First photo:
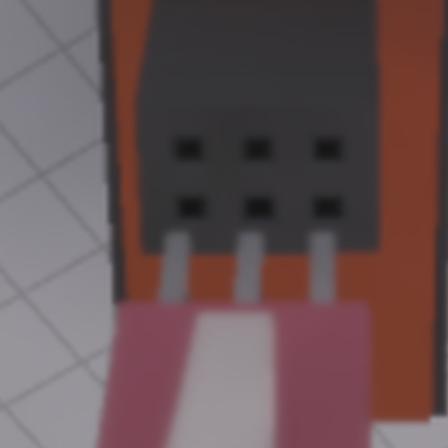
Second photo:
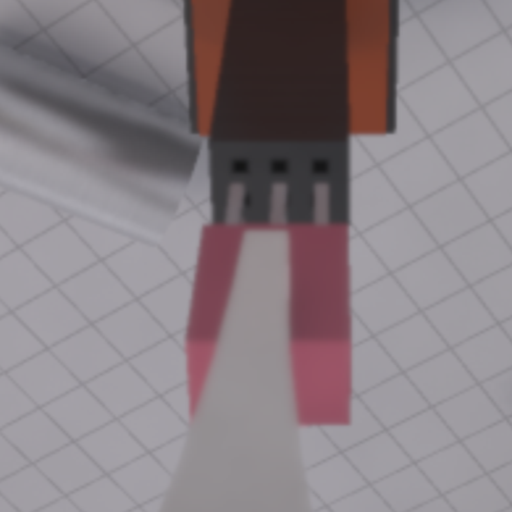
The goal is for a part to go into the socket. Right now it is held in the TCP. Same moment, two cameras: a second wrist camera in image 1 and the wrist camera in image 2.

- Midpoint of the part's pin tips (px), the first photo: (251, 272)
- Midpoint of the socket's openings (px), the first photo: (258, 181)
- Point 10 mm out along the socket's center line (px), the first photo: (253, 258)
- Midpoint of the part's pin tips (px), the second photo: (279, 207)
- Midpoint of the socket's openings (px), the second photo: (280, 184)
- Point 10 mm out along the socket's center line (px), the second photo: (277, 230)
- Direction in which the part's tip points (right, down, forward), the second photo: [-0.01, -0.44, 0.90]
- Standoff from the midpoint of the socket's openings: 8 mm
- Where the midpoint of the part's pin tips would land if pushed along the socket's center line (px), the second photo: (282, 169)
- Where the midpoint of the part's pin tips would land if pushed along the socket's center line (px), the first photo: (255, 207)
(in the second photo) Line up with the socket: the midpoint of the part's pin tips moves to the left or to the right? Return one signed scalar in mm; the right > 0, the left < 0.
0
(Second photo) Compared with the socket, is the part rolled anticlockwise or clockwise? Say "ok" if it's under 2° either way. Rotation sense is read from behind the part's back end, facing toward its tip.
ok
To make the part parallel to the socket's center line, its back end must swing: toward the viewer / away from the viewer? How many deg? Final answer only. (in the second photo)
0°
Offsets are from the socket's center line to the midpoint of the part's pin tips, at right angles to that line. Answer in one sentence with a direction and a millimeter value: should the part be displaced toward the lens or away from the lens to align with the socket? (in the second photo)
It should be displaced 2 mm away from the lens.
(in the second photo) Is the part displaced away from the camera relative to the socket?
No
